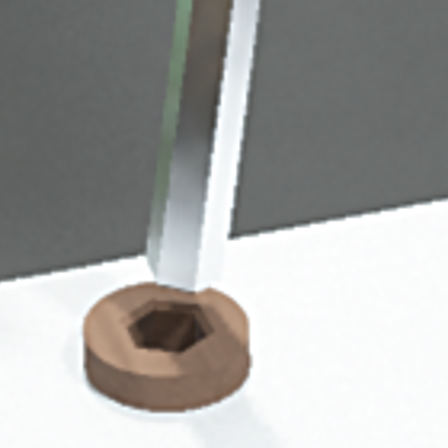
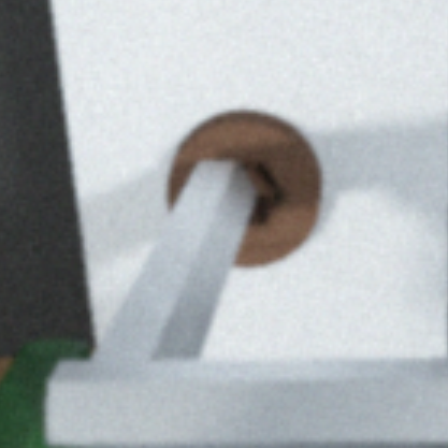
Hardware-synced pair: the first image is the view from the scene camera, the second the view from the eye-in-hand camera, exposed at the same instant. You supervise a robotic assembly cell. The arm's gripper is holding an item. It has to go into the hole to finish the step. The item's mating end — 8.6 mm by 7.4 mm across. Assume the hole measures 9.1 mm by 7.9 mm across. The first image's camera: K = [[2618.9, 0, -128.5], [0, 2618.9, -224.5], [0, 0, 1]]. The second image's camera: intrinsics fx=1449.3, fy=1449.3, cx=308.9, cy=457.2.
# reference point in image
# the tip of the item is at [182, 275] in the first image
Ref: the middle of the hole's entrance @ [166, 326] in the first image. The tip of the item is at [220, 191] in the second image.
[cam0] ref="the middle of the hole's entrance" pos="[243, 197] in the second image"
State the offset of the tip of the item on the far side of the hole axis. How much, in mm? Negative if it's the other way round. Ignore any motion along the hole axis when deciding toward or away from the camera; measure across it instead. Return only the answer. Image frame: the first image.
2.7

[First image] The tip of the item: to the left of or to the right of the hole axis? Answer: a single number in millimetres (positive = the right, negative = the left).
2.0

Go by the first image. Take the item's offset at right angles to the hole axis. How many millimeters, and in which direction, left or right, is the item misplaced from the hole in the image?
2.0 mm, right

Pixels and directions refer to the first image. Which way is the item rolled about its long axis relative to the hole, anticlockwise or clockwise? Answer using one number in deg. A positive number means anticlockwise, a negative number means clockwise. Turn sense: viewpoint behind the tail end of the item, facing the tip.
0

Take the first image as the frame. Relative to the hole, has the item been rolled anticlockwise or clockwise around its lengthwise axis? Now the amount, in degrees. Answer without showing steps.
0 deg

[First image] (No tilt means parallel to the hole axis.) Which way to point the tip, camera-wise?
Away from the camera.

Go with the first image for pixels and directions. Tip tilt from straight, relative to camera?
3° toward the camera.

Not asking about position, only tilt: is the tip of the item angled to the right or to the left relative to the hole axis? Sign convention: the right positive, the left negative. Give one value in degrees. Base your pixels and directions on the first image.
-9

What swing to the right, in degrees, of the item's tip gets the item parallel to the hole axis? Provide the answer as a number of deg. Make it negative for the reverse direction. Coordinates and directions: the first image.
9
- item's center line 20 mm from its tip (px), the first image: [203, 113]
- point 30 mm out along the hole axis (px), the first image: [154, 85]
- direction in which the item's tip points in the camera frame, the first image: [-0.07, 0.93, 0.35]
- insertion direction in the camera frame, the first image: [0.08, 0.92, 0.38]
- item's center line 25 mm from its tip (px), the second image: [194, 250]
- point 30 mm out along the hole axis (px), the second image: [219, 313]
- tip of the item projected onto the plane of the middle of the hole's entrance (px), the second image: [224, 176]
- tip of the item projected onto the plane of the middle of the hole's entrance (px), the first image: [184, 311]

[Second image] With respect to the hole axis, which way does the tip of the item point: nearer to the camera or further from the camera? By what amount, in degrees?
9 deg further

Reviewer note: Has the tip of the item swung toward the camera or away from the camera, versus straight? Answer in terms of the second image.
The tip has swung 9° away from the camera.

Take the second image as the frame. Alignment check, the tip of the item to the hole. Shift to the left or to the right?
right

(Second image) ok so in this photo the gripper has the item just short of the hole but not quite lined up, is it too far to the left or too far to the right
too far to the left
